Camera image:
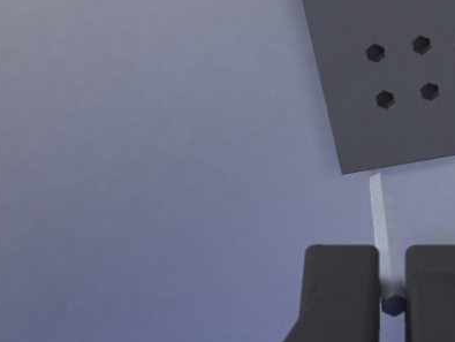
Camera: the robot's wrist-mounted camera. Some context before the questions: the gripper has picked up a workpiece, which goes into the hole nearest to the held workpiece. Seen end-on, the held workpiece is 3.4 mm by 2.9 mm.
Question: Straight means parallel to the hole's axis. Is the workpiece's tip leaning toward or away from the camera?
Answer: It's leaning away from the camera.
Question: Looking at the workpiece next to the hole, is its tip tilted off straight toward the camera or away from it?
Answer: Its tip is tilted off away from the camera.
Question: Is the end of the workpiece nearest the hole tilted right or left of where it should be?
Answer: left
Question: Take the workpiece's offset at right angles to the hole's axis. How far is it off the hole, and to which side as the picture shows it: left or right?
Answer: 1 mm to the right
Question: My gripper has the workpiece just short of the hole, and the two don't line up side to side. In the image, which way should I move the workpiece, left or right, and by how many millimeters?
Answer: Left, 1 mm
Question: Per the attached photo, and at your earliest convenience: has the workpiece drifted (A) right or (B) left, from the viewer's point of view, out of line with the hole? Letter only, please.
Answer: A
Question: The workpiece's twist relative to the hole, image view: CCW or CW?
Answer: CW
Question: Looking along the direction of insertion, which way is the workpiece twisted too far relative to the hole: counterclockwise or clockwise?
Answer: clockwise
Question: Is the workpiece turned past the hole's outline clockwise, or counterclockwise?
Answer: clockwise
